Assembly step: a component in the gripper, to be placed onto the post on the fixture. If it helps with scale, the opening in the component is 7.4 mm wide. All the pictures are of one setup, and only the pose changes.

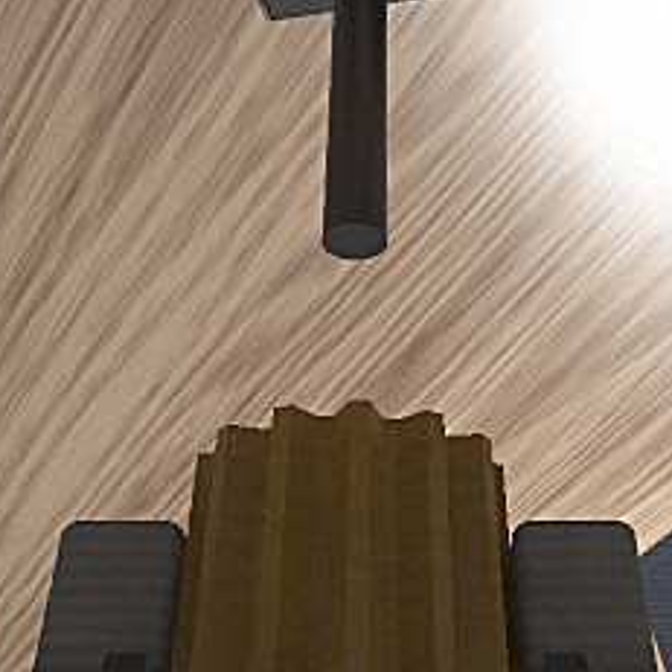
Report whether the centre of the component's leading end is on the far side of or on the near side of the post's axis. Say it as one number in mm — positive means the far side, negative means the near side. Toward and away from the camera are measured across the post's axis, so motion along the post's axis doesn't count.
0.0
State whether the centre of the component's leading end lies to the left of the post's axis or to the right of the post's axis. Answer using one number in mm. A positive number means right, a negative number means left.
0.0
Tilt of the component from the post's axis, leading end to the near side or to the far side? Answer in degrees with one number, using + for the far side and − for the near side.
0

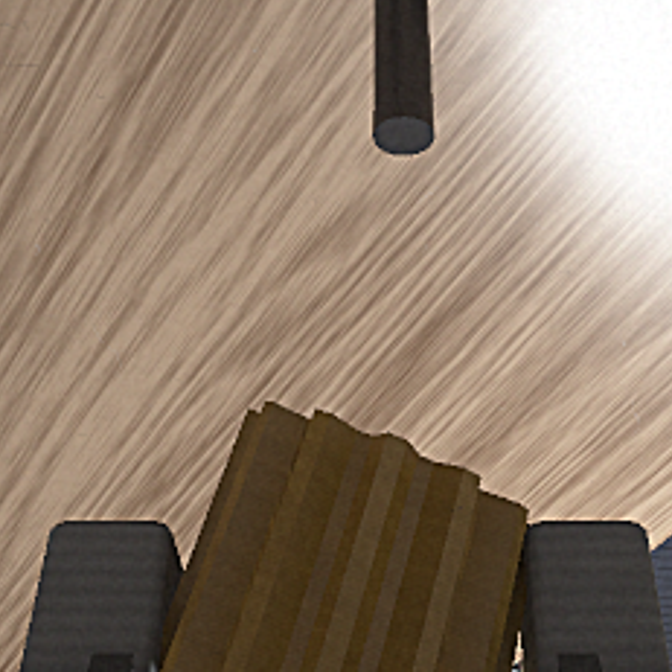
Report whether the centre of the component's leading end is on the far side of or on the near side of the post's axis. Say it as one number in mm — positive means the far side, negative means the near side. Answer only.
2.3
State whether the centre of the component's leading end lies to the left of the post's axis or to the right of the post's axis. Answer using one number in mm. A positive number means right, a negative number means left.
-1.9
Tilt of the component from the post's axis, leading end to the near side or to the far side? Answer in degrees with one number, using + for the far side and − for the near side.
-10

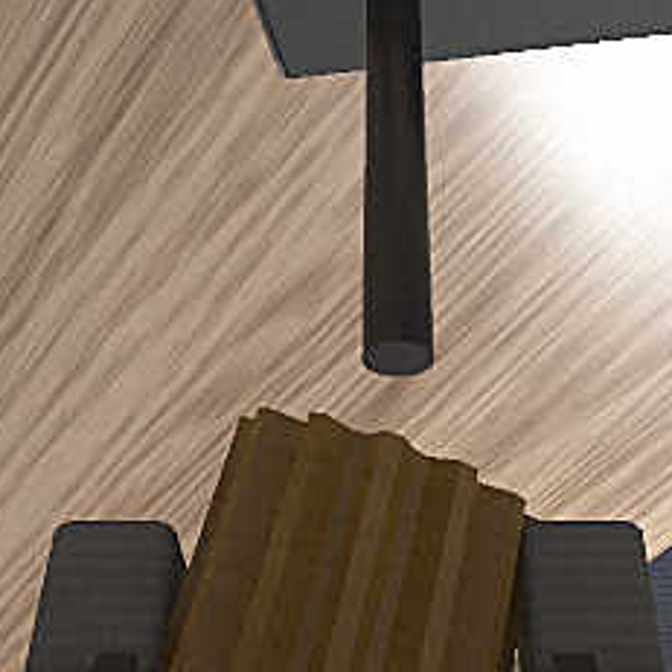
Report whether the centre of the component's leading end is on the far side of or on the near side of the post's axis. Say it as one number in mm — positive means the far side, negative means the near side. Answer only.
0.2
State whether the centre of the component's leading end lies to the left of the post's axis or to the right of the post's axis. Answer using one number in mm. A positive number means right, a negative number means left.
-1.4
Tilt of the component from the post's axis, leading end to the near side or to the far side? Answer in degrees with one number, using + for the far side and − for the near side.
-9

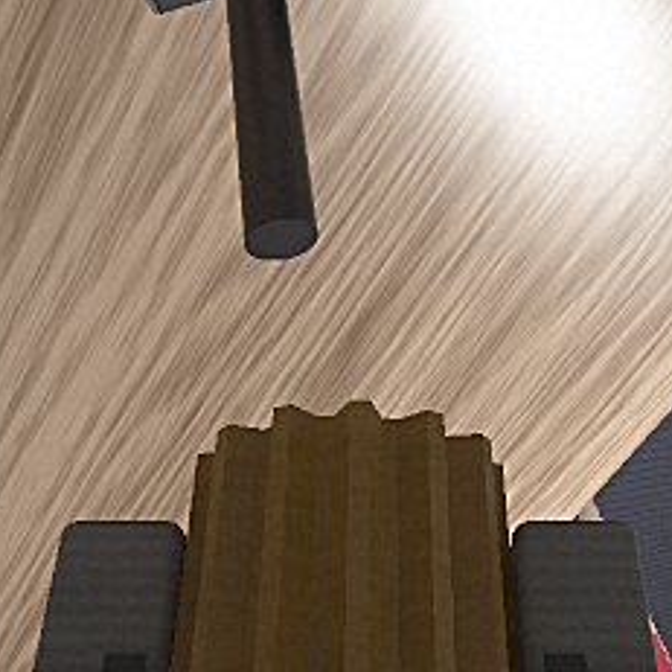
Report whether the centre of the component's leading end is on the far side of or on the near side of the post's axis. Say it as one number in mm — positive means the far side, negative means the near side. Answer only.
11.8
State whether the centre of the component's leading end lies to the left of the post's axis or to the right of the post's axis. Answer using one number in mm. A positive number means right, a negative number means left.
3.7
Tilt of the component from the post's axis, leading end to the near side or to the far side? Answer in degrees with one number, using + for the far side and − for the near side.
1

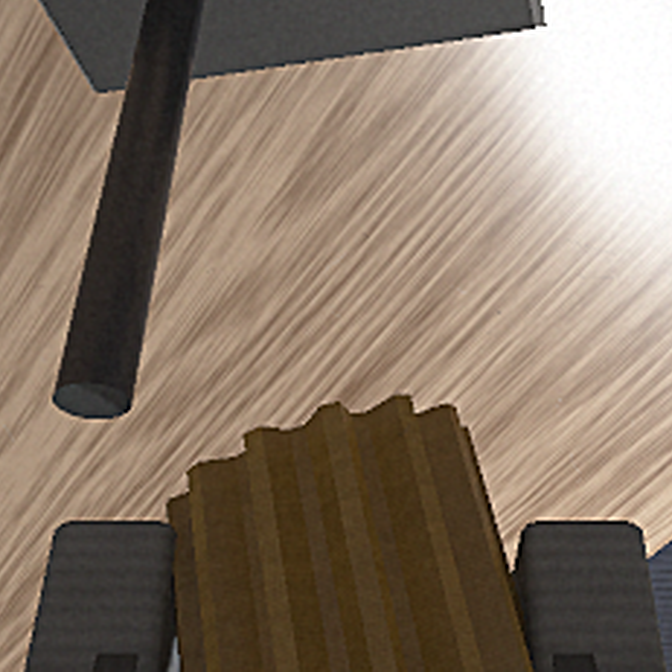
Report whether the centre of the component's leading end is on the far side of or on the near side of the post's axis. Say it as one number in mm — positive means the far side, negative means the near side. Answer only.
2.6
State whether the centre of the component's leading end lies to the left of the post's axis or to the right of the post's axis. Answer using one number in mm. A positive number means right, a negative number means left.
21.3

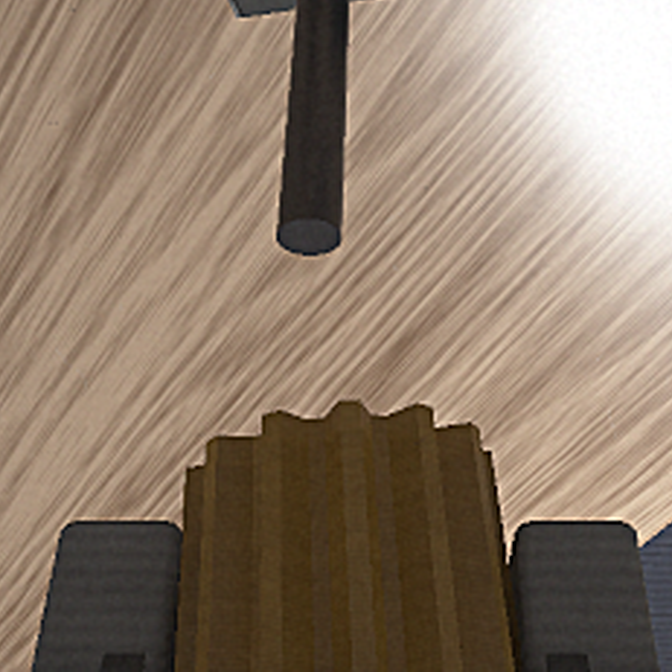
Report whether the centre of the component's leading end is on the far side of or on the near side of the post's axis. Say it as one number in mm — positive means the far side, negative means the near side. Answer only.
0.2
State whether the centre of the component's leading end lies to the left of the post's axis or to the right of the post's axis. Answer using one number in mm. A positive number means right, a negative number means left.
4.0

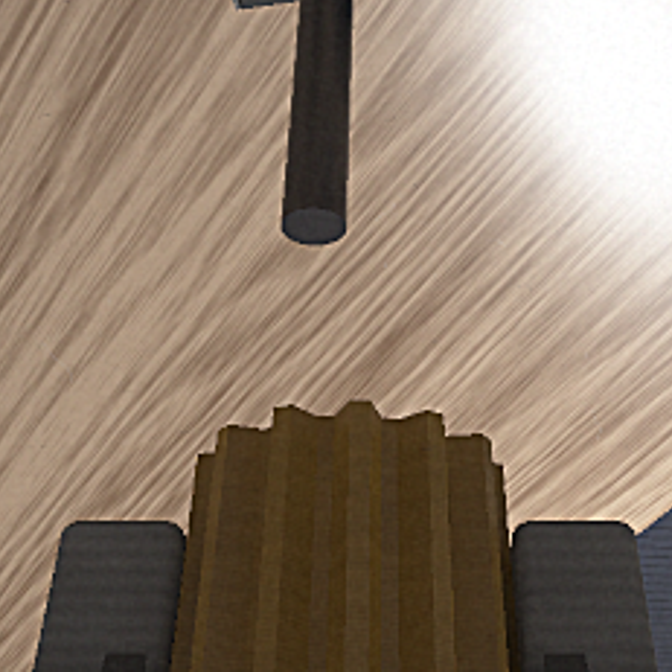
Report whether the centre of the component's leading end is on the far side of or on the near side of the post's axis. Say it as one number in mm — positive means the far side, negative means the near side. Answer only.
1.5
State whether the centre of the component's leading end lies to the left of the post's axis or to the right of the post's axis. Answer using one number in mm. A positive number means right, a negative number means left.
4.5
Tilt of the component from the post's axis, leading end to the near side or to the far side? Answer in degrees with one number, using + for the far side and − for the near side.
0

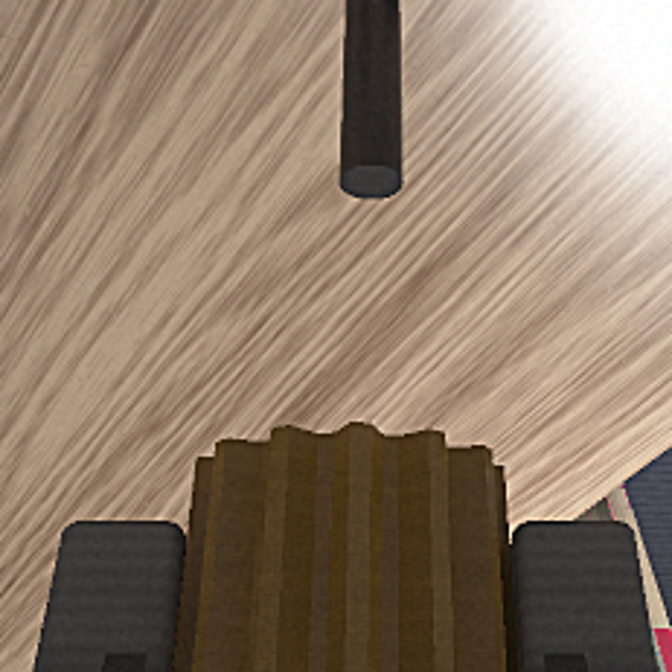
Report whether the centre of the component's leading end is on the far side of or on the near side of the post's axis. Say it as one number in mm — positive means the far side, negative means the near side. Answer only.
0.7
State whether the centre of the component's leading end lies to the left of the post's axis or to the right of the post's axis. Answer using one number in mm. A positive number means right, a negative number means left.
-1.7
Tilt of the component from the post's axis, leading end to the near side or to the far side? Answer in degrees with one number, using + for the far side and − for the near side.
-4
